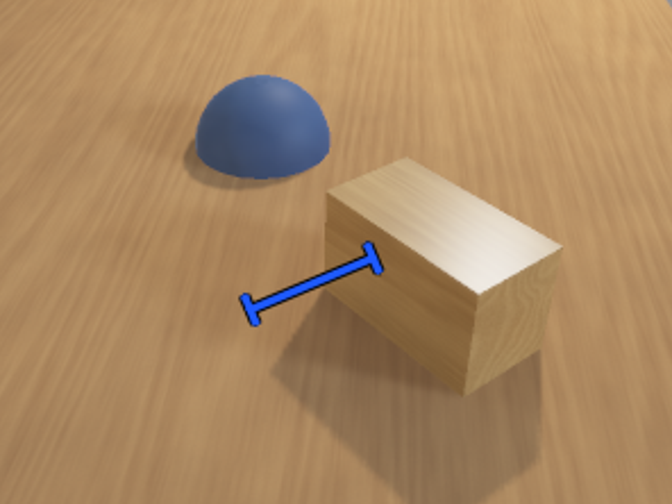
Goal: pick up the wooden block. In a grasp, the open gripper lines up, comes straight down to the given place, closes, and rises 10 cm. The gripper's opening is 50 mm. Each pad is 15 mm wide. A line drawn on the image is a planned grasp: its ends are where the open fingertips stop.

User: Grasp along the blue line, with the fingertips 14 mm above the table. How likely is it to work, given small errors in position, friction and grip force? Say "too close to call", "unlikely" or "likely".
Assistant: unlikely
